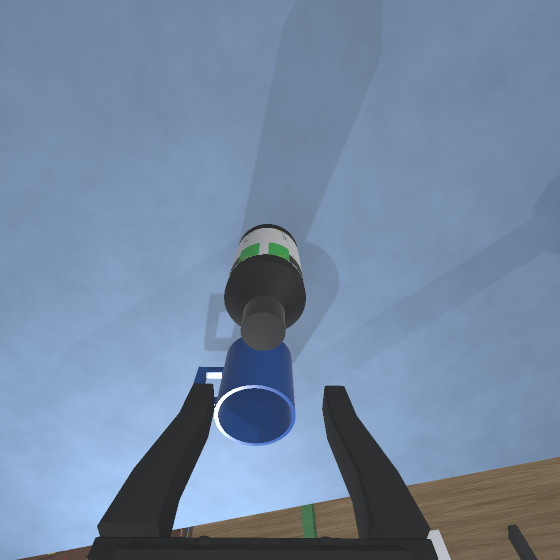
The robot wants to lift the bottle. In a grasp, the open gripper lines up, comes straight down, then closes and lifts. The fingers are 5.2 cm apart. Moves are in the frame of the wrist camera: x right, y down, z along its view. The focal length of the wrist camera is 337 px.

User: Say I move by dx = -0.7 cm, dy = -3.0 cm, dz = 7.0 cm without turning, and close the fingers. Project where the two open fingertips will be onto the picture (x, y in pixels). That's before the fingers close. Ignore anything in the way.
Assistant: [224, 316] and [300, 318]

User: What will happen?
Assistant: It's held firmly, and lifts cleanly.

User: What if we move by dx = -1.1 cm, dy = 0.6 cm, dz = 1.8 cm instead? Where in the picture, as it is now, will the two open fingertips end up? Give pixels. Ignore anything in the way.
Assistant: [200, 396] and [298, 397]

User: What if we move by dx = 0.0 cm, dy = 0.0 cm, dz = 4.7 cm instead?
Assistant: [229, 369] and [313, 371]
